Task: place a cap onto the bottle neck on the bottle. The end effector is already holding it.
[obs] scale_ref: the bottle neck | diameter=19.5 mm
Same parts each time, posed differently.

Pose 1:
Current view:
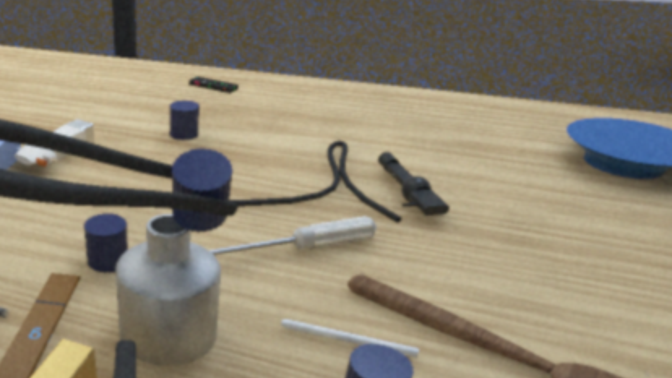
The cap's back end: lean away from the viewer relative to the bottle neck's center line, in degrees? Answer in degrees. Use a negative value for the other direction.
-18
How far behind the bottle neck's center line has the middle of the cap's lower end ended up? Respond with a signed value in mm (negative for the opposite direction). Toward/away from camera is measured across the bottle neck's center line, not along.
3.0
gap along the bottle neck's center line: 5.3 mm

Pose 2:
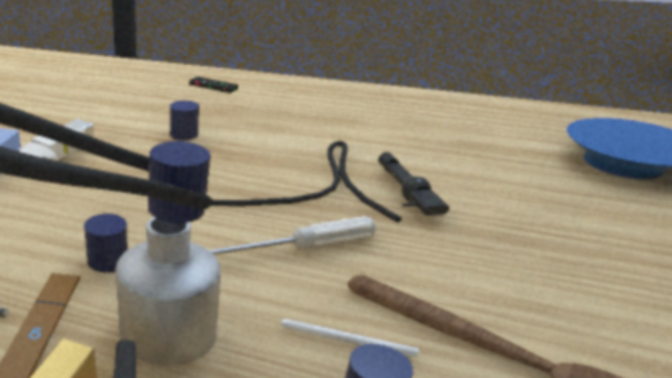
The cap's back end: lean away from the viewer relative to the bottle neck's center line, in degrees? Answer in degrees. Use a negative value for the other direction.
1
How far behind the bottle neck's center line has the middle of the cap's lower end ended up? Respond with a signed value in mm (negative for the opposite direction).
-5.2
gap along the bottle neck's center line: 10.8 mm
